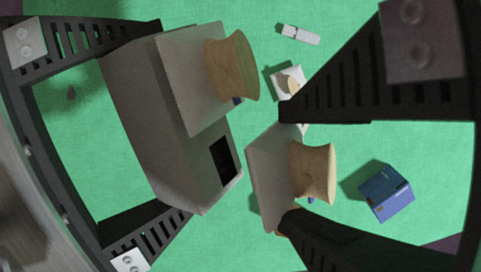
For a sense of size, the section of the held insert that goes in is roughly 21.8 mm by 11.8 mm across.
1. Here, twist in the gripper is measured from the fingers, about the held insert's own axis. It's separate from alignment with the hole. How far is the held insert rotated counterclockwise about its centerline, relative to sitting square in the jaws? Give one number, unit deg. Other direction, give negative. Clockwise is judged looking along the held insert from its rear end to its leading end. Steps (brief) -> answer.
Across its leading end, its midline runs from (251, 143) to (259, 184)
Square in the fingers, that would run from (256, 140) to (254, 188)
So it's rolled about 22° counterclockwise
=> 22

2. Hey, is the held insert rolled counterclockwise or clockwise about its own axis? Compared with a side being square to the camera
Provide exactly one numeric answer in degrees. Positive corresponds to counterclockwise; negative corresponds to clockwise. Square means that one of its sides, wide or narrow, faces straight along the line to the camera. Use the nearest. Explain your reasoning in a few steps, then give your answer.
Across its leading end, its midline runs from (251, 143) to (259, 184)
Square to the camera, that would run from (259, 140) to (251, 188)
So it's rolled about 35° counterclockwise
=> 35

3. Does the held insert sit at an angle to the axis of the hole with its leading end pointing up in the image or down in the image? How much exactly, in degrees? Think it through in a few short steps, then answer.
Leading end at (255, 164)
30 mm back along its center line: (323, 174)
If it were straight, that would be at (322, 171)
The difference has a component of 3.3 px down in the image
At about 2.71 px/mm, that's 3.3 / 2.71 = 1.2 mm
Its rear end leans asin(1.2 / 30) = 2° that way, so its leading end points up in the image
=> 2° up

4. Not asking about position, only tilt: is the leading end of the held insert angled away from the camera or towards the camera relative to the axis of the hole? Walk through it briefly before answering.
If it were straight, the held insert would be seen about 56° from end-on
It's seen about 58° from end-on
Its rear end leans 58 - 56 = 2° away from the camera, so its leading end points towards the camera
=> Towards
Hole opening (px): (224, 161)
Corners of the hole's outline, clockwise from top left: (208, 147), (225, 134), (238, 173), (223, 188)
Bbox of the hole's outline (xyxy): [208, 134, 238, 188]
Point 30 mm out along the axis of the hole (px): (281, 167)
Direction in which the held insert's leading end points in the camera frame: [-0.79, -0.06, 0.61]
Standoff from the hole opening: 17.6 mm
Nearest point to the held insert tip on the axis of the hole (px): (255, 164)
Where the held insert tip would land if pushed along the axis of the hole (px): (224, 161)
